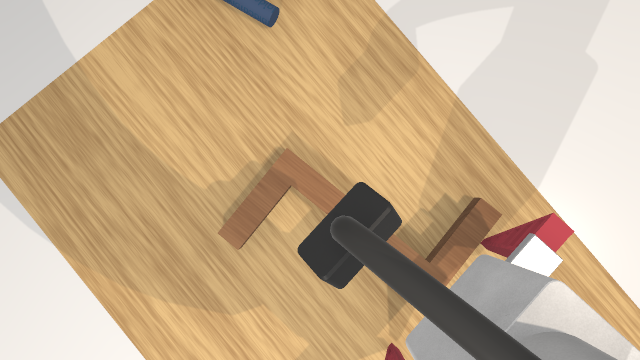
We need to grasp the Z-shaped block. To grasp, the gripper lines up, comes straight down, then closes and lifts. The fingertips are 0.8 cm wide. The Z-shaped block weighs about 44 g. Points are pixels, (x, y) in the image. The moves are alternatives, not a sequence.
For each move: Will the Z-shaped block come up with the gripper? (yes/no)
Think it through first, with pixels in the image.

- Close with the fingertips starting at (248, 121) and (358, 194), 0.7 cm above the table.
Way in: clear.
The fingers overlap it by 0.6 cm from their tips.
They only catch its edge, so the first finger pushes it aside.
Answer: no

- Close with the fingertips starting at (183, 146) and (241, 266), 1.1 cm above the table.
Way in: clear.
The fingers overlap it by 0.2 cm from their tips.
They only catch its edge, so the first finger pushes it aside.
Answer: no
